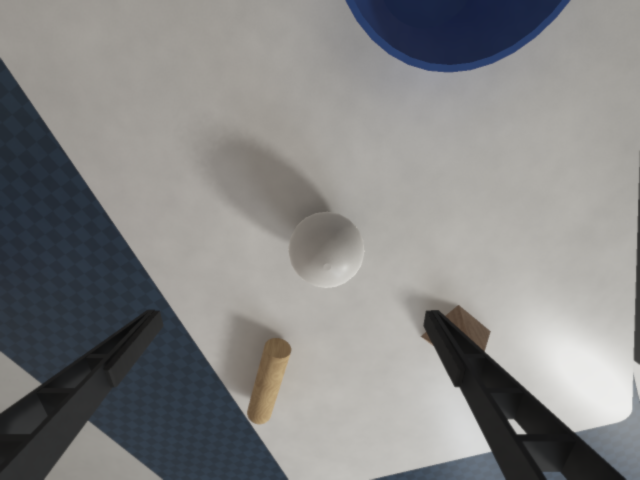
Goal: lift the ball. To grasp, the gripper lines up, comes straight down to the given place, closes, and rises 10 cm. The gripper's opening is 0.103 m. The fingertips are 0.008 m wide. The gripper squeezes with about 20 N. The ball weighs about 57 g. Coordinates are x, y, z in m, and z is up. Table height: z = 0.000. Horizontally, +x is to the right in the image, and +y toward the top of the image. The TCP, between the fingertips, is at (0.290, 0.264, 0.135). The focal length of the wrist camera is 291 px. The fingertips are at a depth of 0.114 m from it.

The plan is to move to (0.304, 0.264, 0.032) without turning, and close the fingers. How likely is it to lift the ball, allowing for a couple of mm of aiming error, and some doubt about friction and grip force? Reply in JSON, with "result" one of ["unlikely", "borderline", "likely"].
{"result": "borderline"}

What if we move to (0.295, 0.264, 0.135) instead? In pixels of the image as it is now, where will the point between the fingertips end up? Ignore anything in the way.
(307, 317)

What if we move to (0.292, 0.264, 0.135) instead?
(298, 317)

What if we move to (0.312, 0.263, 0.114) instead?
(345, 290)

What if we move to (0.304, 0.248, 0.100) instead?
(327, 301)
